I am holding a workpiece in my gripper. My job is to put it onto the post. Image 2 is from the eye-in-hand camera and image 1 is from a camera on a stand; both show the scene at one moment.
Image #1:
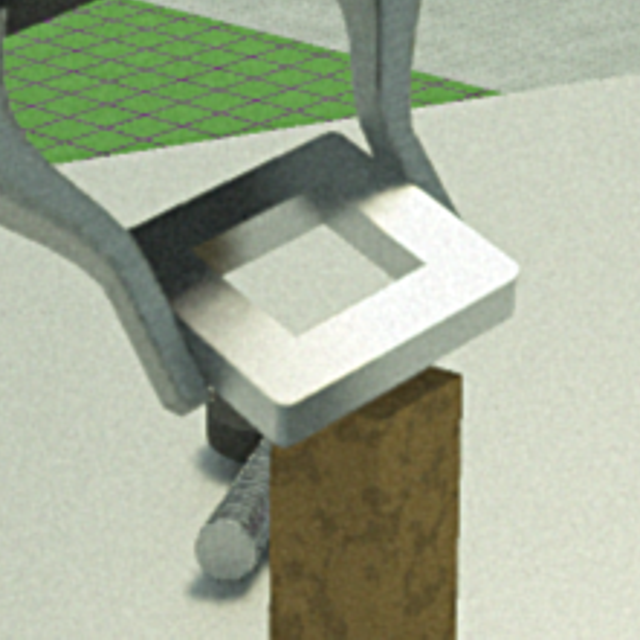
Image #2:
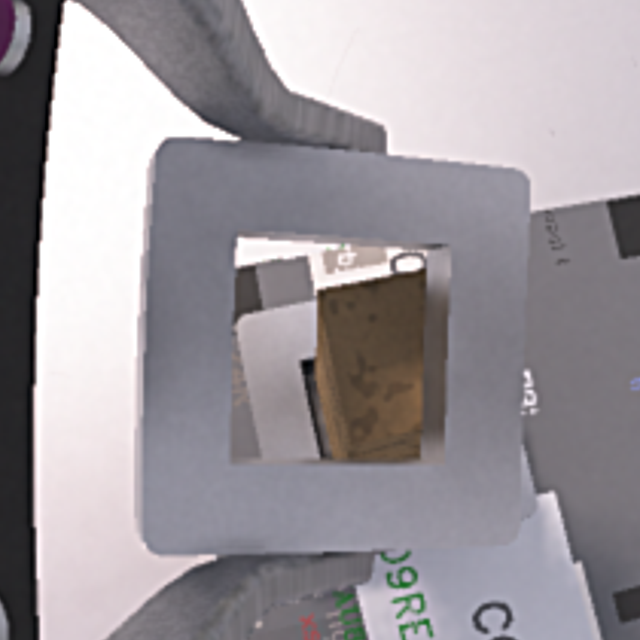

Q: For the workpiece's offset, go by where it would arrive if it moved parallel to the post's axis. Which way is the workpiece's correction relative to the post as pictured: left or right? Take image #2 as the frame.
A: Right
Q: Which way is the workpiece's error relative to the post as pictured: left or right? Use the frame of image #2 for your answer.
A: Left
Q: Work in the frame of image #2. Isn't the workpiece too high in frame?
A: No
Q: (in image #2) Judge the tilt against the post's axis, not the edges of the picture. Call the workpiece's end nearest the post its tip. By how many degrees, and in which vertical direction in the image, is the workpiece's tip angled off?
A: 10° up
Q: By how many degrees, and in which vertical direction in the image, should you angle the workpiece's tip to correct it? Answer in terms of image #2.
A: 10° down
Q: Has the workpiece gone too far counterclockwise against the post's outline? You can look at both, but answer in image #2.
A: No
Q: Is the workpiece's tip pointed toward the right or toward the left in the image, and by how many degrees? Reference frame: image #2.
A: Toward the left, 15°
